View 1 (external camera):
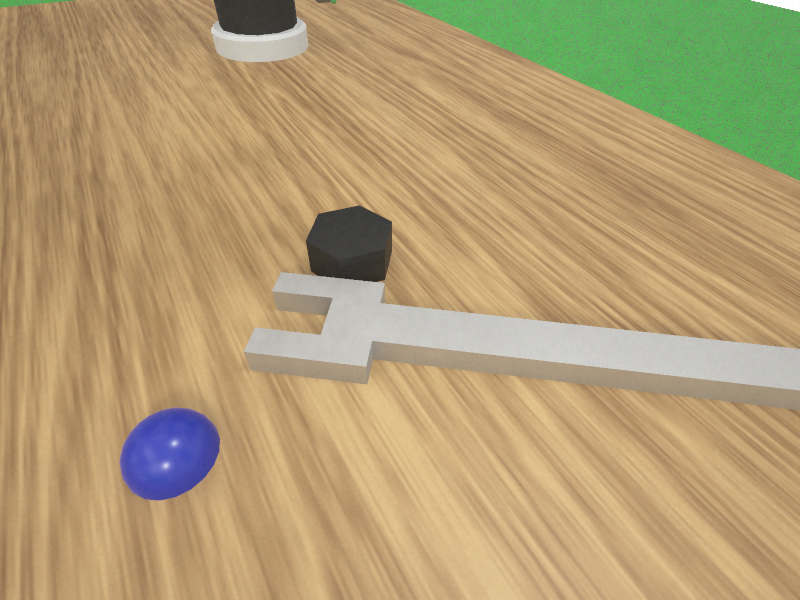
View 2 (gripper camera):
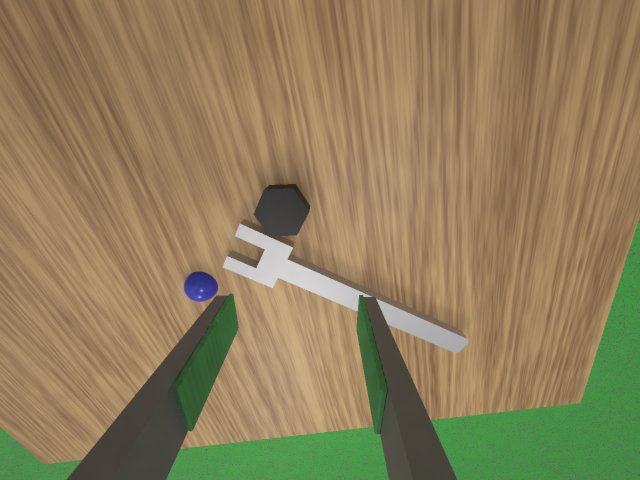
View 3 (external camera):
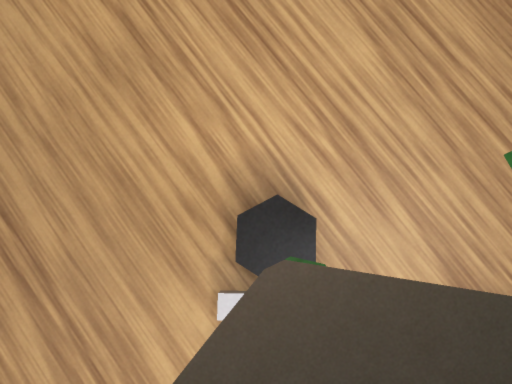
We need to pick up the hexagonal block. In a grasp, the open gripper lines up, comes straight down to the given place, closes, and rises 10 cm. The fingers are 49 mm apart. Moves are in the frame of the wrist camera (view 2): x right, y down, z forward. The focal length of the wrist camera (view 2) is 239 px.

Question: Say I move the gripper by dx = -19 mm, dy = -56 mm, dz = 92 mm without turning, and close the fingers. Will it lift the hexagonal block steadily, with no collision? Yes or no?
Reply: Yes

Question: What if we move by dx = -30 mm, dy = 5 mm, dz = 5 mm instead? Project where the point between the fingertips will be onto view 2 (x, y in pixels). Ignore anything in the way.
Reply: (227, 319)

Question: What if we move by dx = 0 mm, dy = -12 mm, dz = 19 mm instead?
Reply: (299, 274)

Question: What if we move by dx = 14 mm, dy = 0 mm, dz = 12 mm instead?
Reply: (331, 303)

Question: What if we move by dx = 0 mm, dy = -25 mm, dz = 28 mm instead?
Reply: (302, 246)

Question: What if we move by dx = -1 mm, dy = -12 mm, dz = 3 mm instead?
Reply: (294, 281)

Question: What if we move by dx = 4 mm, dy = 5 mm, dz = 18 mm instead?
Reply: (309, 310)

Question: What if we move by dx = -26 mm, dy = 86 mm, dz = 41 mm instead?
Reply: (259, 439)
